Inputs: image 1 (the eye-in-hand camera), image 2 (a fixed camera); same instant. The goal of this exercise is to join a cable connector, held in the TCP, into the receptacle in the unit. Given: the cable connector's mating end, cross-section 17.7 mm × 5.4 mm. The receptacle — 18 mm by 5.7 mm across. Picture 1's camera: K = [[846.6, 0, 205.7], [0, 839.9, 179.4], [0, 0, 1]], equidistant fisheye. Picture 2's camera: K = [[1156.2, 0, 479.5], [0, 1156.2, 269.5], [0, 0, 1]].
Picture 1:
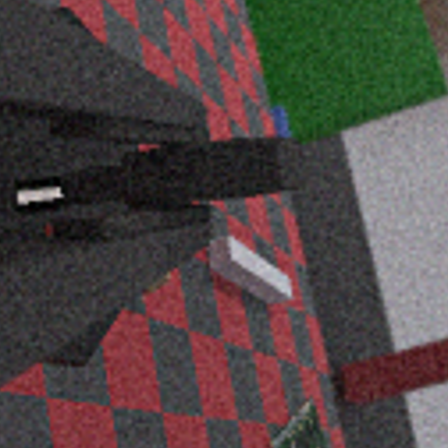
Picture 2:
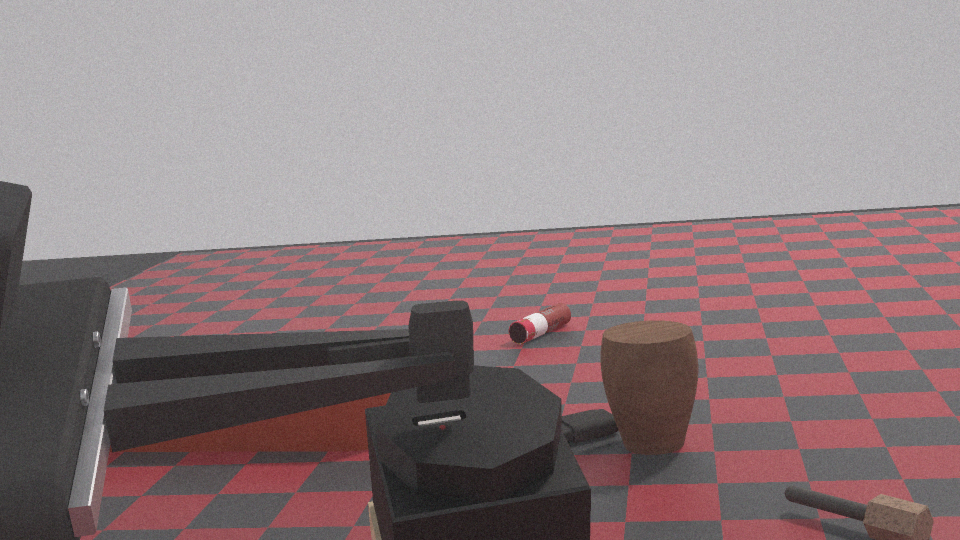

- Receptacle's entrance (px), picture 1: [44, 195]
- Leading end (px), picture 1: [90, 186]
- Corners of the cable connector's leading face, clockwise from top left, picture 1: [63, 170], [111, 170], [114, 201], [67, 206]
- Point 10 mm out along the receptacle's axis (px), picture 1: [101, 194]
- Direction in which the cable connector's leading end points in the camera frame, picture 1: [-0.95, 0.11, 0.29]
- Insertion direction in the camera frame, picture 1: [-0.95, 0.02, 0.32]
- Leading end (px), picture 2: [443, 397]
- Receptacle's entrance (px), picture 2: [439, 418]
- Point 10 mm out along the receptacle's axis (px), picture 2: [437, 392]
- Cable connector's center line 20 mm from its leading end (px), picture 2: [441, 342]
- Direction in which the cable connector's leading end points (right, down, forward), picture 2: [0.02, 0.93, 0.38]
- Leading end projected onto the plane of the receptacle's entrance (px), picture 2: [444, 415]
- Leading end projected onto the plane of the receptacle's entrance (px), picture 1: [50, 187]
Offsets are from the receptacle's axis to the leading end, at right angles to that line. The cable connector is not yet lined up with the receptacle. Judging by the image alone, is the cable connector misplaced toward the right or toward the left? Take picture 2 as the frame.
Toward the right
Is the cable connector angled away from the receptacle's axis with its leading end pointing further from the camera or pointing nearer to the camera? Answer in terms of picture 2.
Nearer
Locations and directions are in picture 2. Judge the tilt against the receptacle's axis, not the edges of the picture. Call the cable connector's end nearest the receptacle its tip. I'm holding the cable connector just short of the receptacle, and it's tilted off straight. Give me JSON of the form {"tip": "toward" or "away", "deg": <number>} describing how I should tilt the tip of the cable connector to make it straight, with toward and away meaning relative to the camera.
{"tip": "away", "deg": 5}
